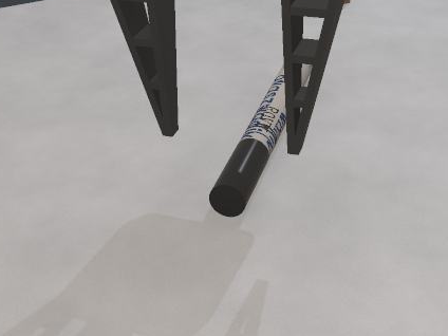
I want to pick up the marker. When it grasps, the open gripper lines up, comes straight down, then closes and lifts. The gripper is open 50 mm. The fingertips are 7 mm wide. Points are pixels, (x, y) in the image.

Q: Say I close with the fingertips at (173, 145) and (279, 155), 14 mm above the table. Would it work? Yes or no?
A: No
